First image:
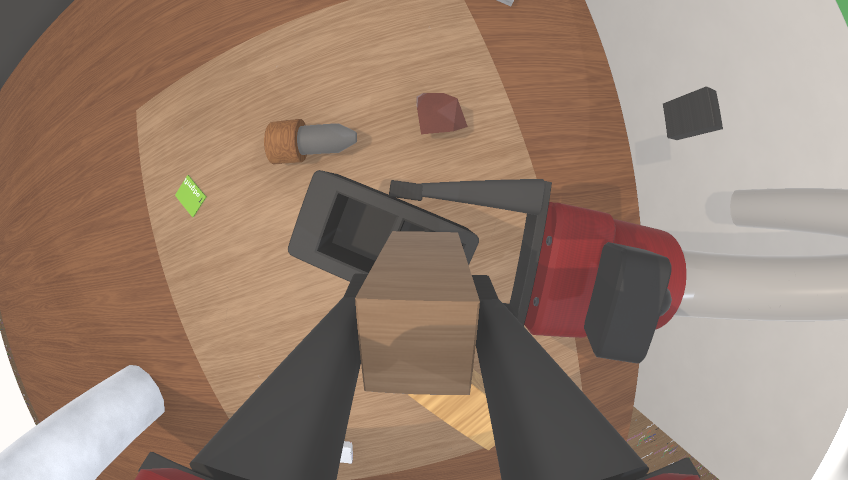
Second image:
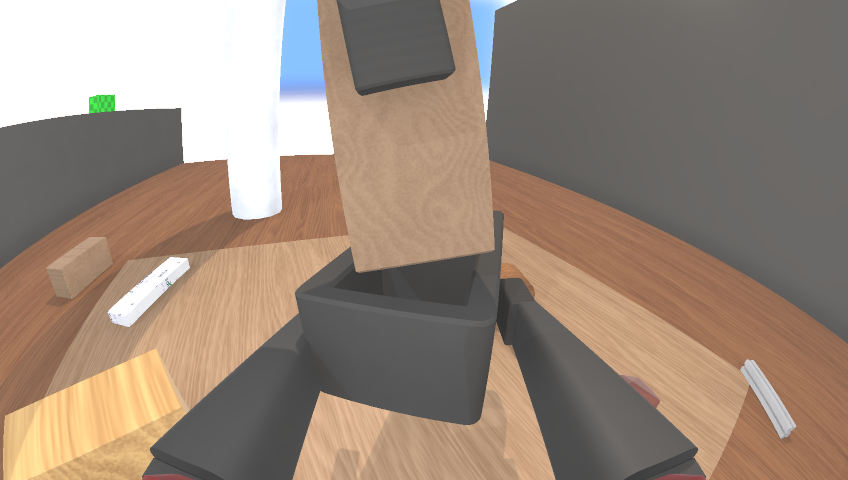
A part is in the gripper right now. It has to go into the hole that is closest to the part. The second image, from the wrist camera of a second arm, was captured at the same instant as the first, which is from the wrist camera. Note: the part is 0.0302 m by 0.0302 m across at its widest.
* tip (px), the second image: [418, 241]
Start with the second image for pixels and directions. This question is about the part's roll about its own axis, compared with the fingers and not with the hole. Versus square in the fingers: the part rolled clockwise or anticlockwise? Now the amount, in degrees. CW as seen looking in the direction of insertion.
anticlockwise, 0.1°
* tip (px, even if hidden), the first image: [424, 262]
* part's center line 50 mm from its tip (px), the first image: [420, 311]
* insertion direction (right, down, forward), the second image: [0.00, 0.94, 0.34]
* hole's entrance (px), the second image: [412, 266]
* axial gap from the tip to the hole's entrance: 7.5 mm
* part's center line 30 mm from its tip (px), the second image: [403, 122]
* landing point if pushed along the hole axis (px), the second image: [419, 268]
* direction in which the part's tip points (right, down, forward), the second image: [0.12, 0.94, 0.32]
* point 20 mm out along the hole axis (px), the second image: [411, 192]
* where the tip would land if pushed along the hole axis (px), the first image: [424, 259]
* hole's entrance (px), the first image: [421, 262]
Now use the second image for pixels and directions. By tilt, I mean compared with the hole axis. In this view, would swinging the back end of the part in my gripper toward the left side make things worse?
Yes
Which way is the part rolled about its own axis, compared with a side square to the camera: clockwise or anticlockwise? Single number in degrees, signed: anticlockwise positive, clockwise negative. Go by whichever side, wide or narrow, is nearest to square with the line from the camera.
4.1
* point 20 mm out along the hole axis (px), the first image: [421, 272]
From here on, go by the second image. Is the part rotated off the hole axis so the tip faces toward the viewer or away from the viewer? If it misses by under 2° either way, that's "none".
none
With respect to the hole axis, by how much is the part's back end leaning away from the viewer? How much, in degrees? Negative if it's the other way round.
1.3
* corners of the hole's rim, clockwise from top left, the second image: [331, 285], [380, 241], [477, 250], [463, 303]
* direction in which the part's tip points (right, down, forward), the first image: [0.03, -0.25, 0.97]
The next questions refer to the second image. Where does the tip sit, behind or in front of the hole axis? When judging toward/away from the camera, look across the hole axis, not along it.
in front
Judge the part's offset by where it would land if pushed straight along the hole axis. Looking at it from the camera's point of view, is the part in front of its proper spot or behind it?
front
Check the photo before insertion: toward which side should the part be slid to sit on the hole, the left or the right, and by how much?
The left, 1.7 mm
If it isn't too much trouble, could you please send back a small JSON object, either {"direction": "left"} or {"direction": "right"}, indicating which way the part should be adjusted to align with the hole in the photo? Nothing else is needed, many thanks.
{"direction": "left"}
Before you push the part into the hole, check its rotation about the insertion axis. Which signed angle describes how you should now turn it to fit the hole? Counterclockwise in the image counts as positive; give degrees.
-22.1°
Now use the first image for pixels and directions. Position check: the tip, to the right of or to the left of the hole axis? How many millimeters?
right, 1.6 mm
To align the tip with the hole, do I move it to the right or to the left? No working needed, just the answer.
left
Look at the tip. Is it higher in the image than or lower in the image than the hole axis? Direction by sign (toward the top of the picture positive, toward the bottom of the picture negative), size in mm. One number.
1.5
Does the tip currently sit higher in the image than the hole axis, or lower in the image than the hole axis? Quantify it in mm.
higher, 1.5 mm
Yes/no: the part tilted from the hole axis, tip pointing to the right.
yes
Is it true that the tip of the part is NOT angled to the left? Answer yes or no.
yes
